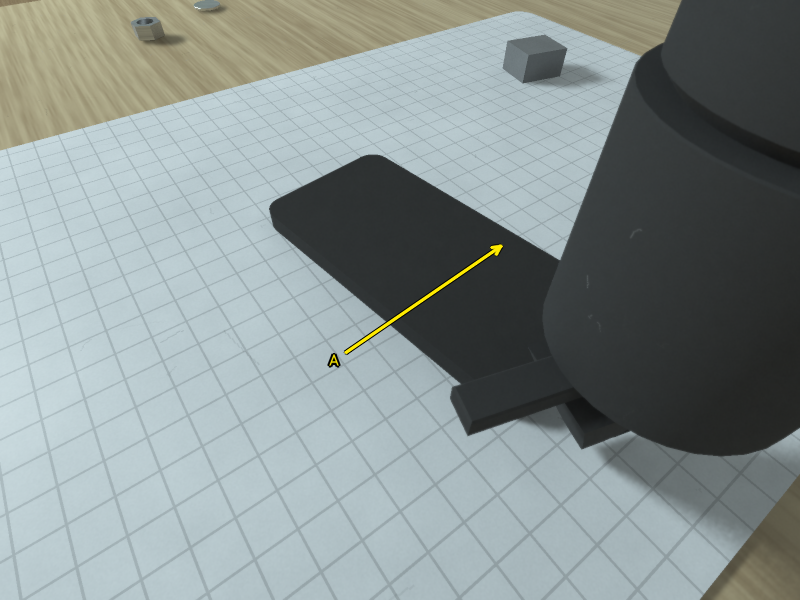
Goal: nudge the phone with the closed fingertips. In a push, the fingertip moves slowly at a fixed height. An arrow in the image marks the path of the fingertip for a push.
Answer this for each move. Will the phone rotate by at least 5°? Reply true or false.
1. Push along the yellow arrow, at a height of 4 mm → true
